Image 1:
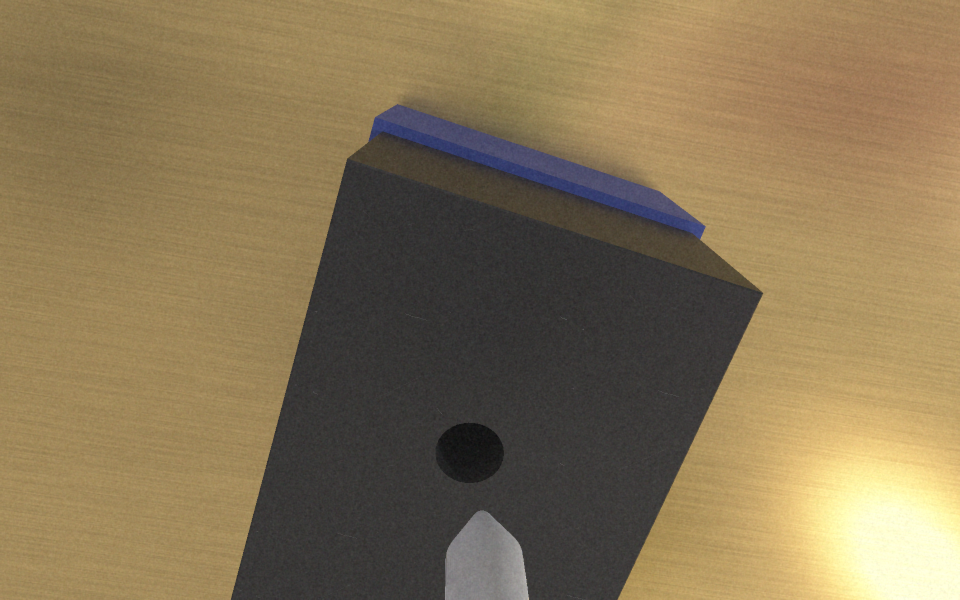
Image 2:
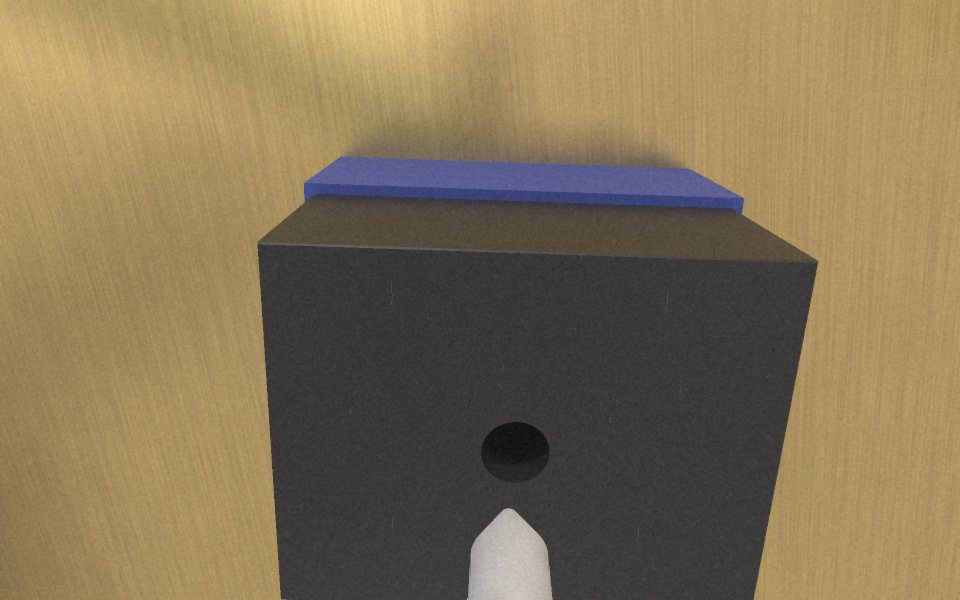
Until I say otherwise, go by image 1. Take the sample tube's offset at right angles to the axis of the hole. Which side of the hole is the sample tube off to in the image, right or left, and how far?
Right, 2.5 mm
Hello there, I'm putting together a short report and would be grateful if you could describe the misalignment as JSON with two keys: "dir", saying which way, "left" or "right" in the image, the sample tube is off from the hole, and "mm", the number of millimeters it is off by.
{"dir": "right", "mm": 2.5}
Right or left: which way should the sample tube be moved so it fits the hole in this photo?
left
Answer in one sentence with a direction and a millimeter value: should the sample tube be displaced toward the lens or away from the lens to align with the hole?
It should be displaced 1.7 mm away from the lens.
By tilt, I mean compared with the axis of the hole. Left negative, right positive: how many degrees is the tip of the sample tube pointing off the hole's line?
-2°
